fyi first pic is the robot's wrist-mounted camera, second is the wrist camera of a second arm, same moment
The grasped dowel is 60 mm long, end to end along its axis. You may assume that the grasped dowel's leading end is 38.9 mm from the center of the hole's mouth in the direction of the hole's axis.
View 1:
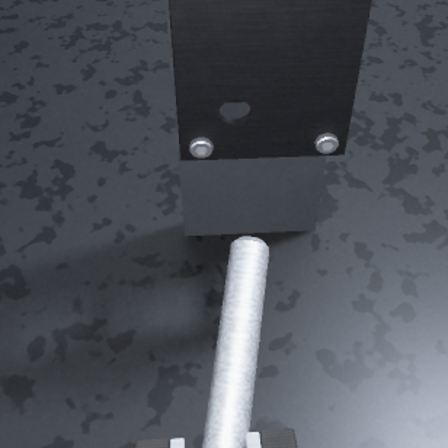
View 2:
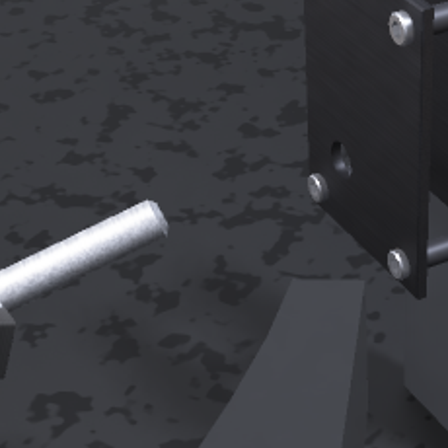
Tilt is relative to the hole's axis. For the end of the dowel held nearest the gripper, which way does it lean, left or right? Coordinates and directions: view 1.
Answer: left
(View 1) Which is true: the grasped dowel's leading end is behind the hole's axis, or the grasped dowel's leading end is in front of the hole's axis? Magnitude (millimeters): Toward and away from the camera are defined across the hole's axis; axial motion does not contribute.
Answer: In front, 0.1 mm
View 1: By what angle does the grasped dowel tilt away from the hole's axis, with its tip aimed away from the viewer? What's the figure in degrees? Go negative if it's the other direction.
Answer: -18
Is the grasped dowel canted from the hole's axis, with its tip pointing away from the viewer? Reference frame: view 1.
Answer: No
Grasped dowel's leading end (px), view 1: (250, 241)
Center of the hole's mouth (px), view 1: (235, 112)
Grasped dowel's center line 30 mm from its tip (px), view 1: (229, 406)
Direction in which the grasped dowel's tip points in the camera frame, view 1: [0.12, -0.87, 0.47]
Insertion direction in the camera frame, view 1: [-0.07, -0.68, 0.73]
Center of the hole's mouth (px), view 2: (341, 160)
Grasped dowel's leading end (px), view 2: (162, 215)
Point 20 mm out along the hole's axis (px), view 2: (251, 187)
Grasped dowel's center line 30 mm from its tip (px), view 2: (16, 286)
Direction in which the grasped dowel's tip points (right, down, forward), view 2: [0.89, -0.45, 0.08]
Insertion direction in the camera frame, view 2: [0.84, -0.33, 0.43]
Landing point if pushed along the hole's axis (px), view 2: (343, 161)
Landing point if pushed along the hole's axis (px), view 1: (238, 111)
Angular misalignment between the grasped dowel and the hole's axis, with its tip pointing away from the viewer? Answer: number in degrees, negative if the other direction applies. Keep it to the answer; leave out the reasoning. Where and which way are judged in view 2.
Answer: -20
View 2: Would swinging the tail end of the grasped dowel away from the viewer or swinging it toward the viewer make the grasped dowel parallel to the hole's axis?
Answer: Toward
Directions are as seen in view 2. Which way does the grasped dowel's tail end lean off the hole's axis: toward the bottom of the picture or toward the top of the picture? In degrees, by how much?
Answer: Down, 9°
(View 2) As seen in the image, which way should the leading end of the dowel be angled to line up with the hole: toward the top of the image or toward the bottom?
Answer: bottom
